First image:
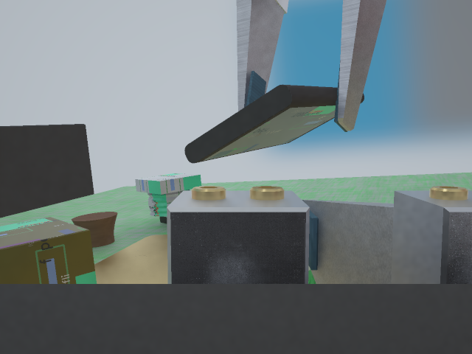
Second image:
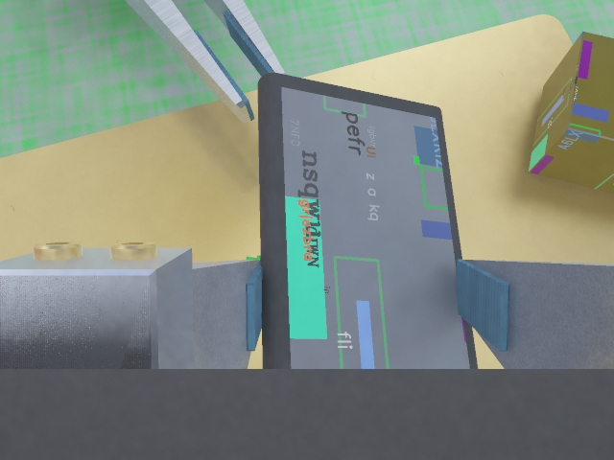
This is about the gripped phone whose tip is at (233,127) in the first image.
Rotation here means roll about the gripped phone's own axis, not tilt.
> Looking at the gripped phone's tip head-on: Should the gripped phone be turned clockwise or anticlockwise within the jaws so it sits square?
clockwise

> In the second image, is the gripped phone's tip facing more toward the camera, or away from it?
away

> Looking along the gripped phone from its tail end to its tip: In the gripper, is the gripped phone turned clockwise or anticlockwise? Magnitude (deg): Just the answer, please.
clockwise, 23 deg

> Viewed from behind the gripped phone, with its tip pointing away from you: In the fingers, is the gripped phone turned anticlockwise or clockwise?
clockwise

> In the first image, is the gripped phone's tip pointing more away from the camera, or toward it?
toward

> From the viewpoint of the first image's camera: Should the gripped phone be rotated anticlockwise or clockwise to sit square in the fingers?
clockwise
